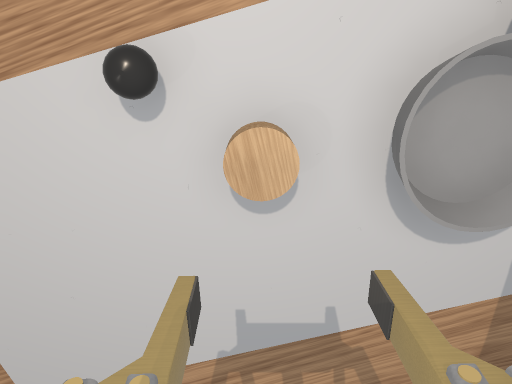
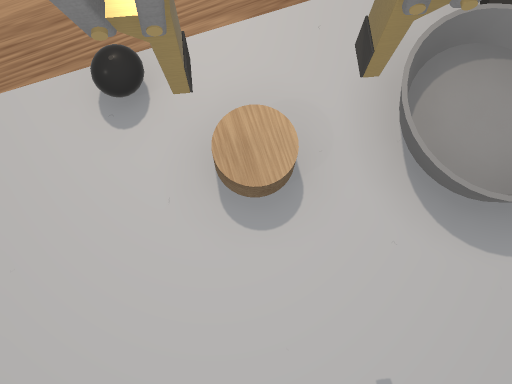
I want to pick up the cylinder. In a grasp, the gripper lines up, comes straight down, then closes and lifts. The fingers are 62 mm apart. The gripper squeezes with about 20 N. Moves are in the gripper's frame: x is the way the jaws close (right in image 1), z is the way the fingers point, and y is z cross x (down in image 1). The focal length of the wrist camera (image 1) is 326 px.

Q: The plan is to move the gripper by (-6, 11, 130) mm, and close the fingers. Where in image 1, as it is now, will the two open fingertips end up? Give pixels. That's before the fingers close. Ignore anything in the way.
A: (219, 194) and (301, 192)

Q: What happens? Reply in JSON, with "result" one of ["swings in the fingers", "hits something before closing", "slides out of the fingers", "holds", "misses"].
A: {"result": "slides out of the fingers"}
